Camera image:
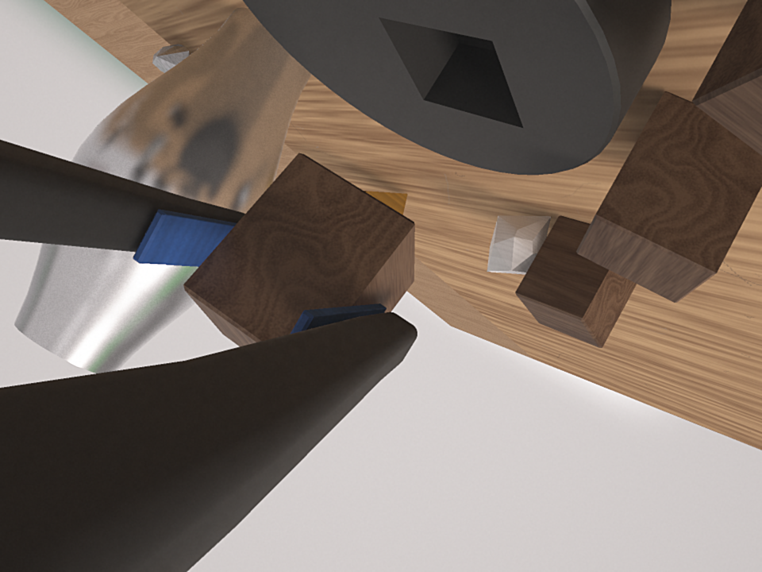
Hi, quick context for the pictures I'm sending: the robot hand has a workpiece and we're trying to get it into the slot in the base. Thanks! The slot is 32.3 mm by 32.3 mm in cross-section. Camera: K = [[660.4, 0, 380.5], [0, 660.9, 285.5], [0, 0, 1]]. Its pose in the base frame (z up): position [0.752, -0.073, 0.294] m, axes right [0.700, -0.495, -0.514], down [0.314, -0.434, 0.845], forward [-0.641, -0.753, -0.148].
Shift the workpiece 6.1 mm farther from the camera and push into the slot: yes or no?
No. Tilt the workpiece's tail end 6.5° right and 7.3° farther from the camera, pivoting on its leading end. Turn it 18.5° counterclockwise, as seen from its tail end. Then make that move, and push it straight in.

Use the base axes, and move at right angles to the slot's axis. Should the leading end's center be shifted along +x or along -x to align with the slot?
-x

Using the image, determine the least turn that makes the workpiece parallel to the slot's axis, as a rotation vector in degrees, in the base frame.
[10, -1, 0]

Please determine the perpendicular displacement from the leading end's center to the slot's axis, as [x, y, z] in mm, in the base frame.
[-4.2, -4.4, 0.0]

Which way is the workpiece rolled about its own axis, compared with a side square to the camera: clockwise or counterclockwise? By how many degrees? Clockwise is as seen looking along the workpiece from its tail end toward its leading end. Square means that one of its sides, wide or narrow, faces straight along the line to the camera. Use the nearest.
20.2° counterclockwise

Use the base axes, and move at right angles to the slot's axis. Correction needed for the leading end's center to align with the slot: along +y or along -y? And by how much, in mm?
4.4 mm -y
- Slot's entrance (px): [453, 74]
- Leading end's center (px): [362, 219]
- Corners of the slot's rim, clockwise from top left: [378, 17], [492, 40], [523, 128], [423, 100]
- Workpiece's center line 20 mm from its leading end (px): [308, 285]
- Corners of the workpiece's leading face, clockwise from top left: [303, 153], [414, 221], [413, 276], [320, 216]
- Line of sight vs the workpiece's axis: 70.2°
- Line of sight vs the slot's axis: 63.3°
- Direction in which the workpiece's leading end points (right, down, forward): [0.58, -0.76, 0.28]
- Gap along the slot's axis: 45.0 mm
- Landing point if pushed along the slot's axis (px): [459, 63]
